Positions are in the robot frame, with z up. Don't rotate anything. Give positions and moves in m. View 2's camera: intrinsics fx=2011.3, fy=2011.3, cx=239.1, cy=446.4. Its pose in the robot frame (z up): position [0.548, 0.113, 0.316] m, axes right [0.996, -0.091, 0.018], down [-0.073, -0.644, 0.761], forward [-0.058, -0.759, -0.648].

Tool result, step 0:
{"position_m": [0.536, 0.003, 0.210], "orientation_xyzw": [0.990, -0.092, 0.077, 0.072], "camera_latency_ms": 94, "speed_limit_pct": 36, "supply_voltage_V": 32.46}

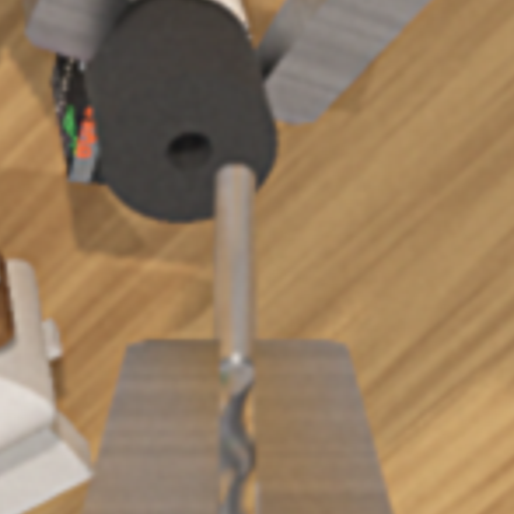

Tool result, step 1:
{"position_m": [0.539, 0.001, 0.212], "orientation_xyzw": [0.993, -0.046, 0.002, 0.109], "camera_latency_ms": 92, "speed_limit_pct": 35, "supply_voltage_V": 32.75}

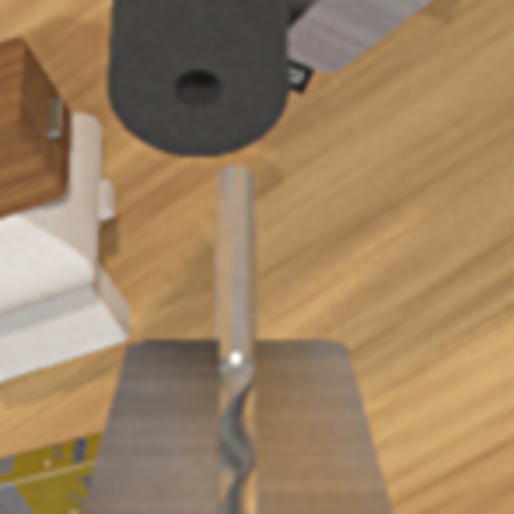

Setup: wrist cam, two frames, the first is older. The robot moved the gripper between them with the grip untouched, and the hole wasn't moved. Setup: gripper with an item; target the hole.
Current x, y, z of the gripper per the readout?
[0.539, 0.001, 0.212]

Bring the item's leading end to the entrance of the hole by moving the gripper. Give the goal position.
[0.536, 0.001, 0.200]

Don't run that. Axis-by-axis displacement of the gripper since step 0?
[0.003, -0.002, 0.002]
